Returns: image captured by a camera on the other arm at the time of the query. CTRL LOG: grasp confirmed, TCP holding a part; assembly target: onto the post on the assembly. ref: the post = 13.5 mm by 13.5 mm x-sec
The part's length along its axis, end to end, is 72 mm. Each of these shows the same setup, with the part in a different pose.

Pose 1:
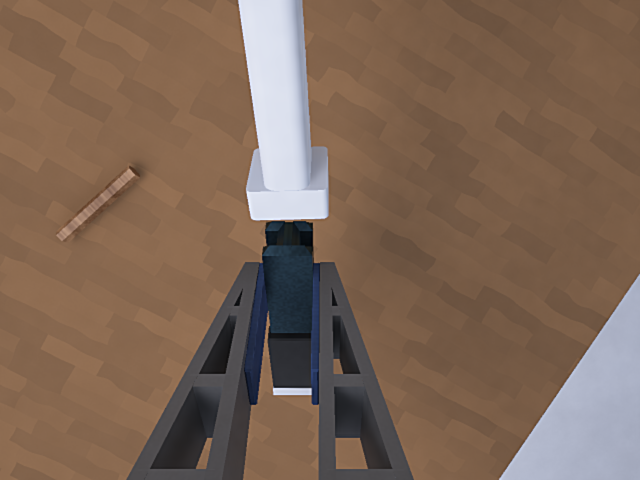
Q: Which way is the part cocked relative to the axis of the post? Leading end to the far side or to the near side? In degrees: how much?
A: near side, 1°
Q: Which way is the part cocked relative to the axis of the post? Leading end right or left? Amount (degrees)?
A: right, 2°
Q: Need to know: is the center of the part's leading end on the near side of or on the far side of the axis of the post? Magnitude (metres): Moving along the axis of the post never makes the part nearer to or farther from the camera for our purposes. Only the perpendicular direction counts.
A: far side, 0.0004 m
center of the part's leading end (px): (291, 196)

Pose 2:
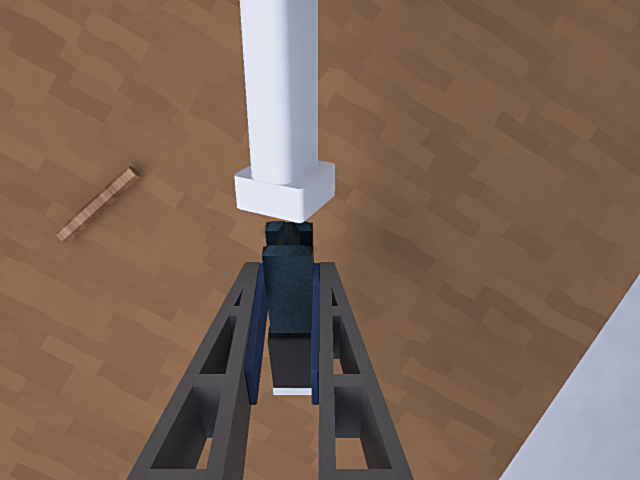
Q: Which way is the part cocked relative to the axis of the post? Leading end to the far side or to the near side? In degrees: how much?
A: near side, 14°
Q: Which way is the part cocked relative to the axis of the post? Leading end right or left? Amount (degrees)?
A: left, 2°
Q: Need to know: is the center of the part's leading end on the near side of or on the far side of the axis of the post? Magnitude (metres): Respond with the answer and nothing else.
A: near side, 0.0004 m
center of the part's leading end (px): (287, 201)
